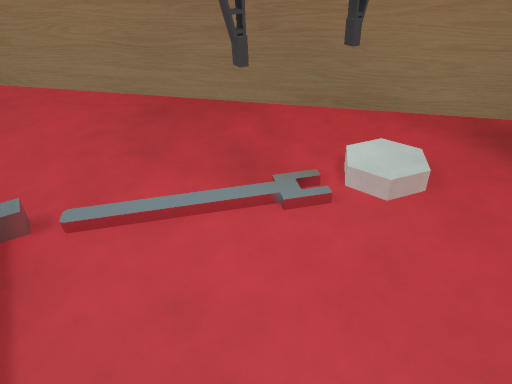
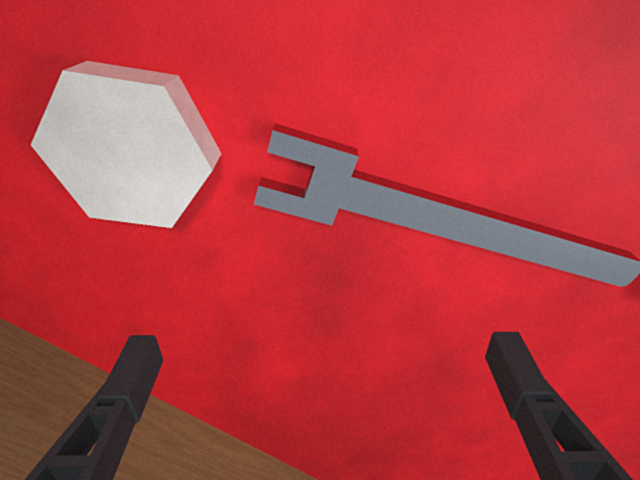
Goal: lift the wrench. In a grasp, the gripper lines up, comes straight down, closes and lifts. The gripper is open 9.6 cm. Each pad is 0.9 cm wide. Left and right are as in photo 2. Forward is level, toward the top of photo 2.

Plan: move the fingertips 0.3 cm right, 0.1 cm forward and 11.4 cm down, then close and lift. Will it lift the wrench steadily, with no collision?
No.

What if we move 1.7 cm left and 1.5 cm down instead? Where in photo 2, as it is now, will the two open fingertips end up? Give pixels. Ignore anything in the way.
(125, 311) and (420, 308)

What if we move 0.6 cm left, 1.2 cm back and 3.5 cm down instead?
(181, 299) and (432, 296)
